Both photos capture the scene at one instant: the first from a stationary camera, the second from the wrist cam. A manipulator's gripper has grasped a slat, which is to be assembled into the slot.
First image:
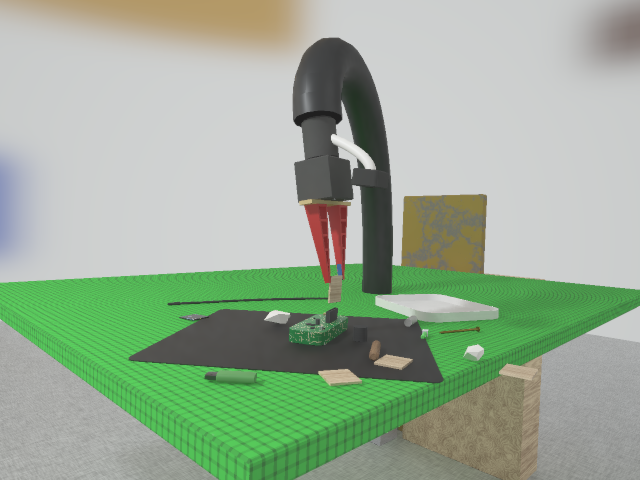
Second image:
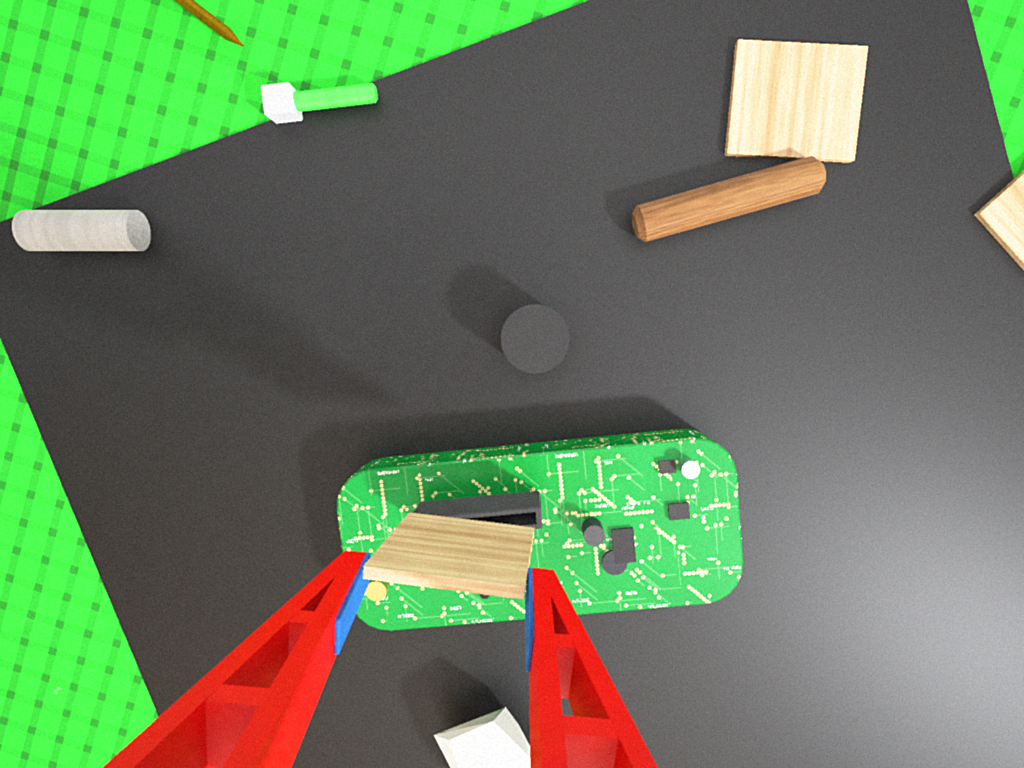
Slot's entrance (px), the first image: [332, 309]
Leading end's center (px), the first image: [334, 302]
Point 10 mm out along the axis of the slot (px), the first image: [332, 302]
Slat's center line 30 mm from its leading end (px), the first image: [335, 282]
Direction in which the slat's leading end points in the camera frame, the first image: [-0.07, 1.00, -0.01]
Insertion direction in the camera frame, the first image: [-0.03, 1.00, 0.03]
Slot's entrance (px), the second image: [475, 523]
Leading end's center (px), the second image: [470, 524]
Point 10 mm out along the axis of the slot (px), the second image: [472, 535]
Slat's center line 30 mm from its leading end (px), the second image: [450, 566]
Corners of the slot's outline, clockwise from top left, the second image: [414, 523], [535, 511], [536, 524], [416, 535]
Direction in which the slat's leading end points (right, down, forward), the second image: [0.08, -0.09, 0.99]
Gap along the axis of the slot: 11 mm
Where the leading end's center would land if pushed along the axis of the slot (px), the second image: [474, 512]
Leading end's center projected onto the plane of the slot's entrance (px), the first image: [334, 309]

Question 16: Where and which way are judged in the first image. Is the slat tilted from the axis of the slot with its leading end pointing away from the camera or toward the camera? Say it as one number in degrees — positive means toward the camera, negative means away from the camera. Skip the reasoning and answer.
2.4

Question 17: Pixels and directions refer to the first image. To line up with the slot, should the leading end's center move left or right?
Left

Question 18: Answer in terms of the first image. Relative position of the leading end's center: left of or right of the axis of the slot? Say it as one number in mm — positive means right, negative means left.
3

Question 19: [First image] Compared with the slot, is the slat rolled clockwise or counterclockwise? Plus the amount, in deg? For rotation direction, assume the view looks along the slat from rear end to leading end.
Clockwise, 11.5 degrees

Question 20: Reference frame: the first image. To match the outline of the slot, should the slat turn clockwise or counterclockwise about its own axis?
Counterclockwise

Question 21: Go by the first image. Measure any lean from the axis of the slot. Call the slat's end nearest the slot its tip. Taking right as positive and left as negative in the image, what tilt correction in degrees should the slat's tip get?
1.9°

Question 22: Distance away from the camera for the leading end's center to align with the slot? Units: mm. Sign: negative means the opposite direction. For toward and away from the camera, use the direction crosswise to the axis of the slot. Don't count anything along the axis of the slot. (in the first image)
1

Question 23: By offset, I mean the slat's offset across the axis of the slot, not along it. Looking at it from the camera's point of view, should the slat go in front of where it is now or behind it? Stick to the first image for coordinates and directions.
behind

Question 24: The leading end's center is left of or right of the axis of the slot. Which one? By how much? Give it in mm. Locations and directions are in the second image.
Left, 1 mm

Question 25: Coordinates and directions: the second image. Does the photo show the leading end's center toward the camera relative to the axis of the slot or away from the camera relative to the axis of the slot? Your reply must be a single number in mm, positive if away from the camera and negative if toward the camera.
-3

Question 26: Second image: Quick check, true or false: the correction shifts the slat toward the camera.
False
